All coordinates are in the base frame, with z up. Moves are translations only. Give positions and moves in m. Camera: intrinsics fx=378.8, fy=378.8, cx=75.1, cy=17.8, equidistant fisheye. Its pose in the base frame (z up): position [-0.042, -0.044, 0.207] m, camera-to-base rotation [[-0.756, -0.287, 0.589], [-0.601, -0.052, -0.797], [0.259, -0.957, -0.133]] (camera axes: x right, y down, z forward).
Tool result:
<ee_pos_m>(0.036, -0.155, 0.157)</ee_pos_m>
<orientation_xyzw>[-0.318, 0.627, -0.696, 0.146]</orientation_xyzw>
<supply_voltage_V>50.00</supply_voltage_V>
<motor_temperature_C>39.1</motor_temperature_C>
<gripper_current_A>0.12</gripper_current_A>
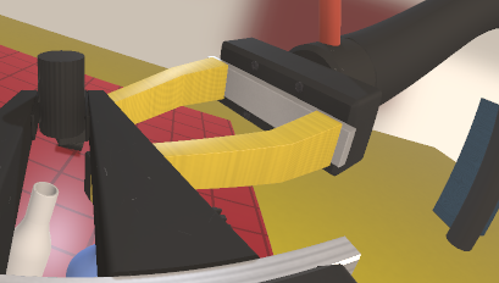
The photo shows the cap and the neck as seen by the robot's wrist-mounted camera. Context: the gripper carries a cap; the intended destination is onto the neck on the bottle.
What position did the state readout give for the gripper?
(0.036, -0.155, 0.157)
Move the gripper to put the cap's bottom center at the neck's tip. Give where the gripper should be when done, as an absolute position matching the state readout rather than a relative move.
(0.036, -0.156, 0.129)
